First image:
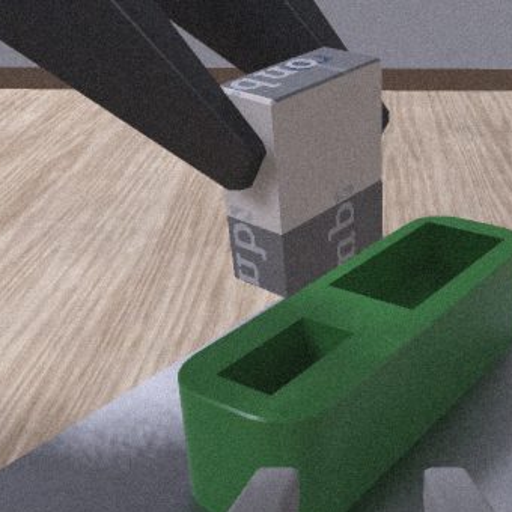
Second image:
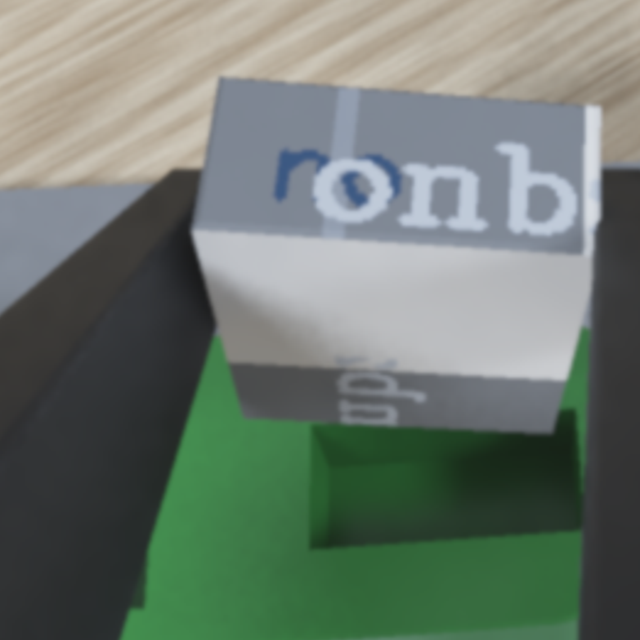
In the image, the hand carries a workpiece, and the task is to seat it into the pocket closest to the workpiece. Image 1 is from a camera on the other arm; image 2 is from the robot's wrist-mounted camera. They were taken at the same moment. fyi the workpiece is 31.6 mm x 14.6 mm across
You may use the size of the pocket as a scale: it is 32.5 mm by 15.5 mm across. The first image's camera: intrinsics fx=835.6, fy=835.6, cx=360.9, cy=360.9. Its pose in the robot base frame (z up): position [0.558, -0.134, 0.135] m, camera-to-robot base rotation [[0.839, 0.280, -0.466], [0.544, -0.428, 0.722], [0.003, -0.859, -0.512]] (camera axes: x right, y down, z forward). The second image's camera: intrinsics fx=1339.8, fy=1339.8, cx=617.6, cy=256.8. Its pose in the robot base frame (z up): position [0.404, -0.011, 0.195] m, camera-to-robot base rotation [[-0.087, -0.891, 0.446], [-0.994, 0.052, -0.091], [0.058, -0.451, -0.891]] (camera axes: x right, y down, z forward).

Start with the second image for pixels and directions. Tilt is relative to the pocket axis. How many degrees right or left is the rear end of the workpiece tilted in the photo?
5° right.
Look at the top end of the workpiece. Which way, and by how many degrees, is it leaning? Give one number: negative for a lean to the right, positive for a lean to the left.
-5°
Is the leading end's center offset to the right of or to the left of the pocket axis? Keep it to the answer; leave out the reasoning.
left
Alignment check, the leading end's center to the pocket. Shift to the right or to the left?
right
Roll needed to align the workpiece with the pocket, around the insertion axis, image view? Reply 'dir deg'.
ccw 5
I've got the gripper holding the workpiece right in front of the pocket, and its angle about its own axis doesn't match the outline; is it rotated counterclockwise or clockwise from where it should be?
It's rotated 5° clockwise from where it should be.
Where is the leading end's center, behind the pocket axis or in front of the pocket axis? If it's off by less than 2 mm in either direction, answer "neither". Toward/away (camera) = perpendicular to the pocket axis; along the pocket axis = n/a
behind
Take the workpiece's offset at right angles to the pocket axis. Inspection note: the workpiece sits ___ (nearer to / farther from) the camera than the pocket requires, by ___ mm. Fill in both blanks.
Farther from, 5.6 mm
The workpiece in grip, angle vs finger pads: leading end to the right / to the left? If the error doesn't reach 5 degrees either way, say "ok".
left
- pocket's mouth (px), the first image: [288, 353]
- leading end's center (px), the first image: [311, 258]
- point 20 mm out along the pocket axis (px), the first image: [284, 273]
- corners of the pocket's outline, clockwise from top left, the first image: [215, 374], [303, 317], [355, 333], [270, 395]
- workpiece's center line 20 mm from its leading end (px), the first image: [305, 170]
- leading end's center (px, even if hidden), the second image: [404, 363]
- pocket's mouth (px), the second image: [446, 477]
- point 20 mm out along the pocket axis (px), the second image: [436, 420]
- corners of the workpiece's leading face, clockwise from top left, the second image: [265, 298], [549, 315], [546, 430], [249, 416]
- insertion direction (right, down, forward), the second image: [-0.06, 0.45, 0.89]
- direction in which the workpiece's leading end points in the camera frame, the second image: [-0.14, 0.48, 0.87]
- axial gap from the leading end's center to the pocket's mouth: 23.6 mm
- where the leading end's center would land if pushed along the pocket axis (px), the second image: [420, 437]
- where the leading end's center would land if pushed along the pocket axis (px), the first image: [314, 354]
